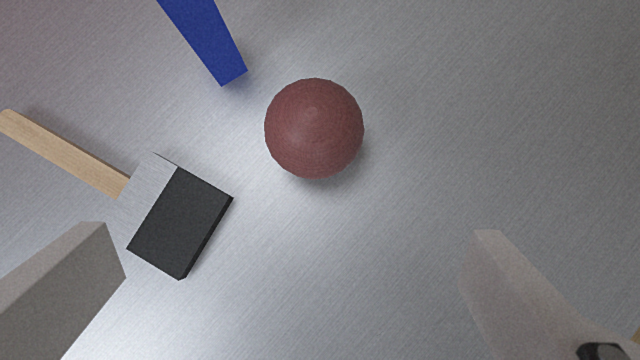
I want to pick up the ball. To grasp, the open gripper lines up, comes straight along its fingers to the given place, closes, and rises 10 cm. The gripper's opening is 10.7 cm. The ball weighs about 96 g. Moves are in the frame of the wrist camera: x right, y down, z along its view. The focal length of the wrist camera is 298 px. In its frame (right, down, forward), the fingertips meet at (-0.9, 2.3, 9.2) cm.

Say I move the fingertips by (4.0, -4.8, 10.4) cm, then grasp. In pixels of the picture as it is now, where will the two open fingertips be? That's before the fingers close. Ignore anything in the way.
(285, 140) and (449, 143)

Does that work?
No
